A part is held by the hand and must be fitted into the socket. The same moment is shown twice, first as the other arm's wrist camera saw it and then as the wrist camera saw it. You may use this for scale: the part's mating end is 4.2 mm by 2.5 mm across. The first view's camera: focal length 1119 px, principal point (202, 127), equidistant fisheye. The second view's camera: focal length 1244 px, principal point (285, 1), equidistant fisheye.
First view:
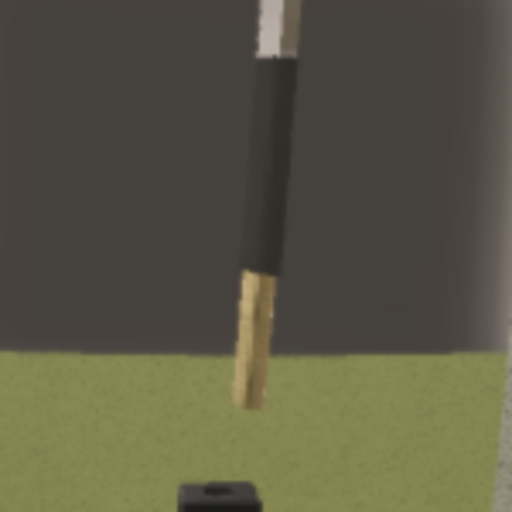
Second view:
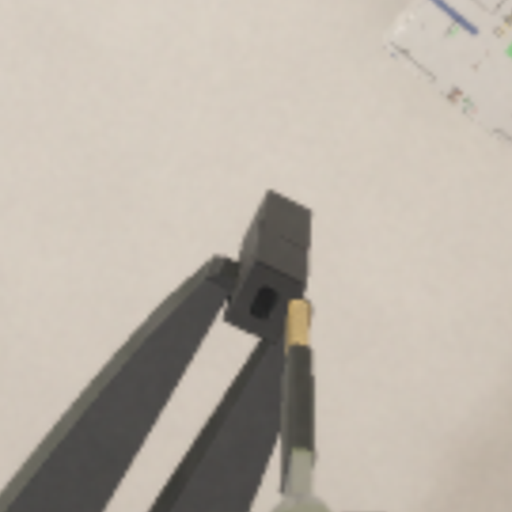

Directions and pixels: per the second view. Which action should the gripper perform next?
Swing the part's tail end 2° left and 7° closer to the camera, pivoting on its tip. Twist it 17° clockwise, as seen from its tail end. Move the part 4.5 mm left and 2.2 mm farther from the camera. Then guide it straight in.
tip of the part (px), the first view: (248, 405)
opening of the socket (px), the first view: (218, 490)
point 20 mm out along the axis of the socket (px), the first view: (217, 302)
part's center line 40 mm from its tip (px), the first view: (278, 33)
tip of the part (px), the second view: (297, 313)
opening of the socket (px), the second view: (264, 303)
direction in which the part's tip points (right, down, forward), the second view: [0.01, -0.21, 0.98]
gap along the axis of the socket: 8.7 mm
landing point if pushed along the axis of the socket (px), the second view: (299, 292)
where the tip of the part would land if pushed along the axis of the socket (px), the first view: (248, 483)
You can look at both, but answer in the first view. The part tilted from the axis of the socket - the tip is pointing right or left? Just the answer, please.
left
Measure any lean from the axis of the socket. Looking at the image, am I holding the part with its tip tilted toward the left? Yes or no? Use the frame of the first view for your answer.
Yes
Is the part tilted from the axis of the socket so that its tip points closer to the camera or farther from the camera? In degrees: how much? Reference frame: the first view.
farther, 5°
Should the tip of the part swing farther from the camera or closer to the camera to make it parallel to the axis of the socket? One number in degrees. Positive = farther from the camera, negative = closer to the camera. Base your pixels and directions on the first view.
-5
